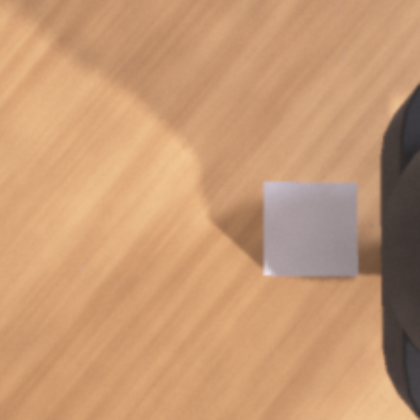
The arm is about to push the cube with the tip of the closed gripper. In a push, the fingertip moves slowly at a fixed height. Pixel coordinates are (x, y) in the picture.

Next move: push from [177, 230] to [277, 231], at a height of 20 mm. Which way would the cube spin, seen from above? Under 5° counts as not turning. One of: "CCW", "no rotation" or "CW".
no rotation
